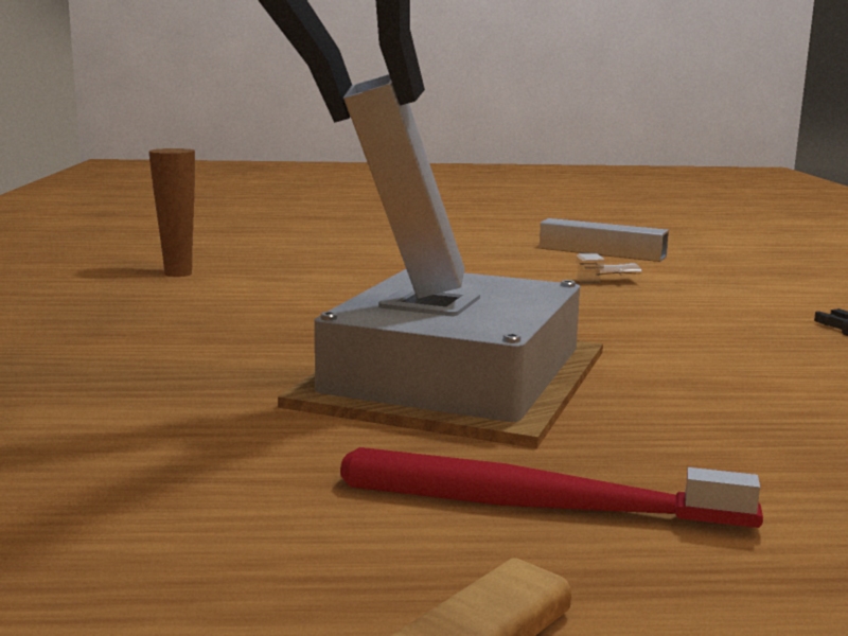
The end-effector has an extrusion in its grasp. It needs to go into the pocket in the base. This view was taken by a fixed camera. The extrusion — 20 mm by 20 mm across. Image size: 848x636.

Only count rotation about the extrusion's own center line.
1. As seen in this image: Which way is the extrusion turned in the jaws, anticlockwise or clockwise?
anticlockwise
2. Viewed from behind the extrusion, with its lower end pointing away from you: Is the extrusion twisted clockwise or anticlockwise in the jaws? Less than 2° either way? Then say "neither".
anticlockwise
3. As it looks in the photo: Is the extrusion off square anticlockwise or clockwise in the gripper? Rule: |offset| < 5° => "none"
anticlockwise
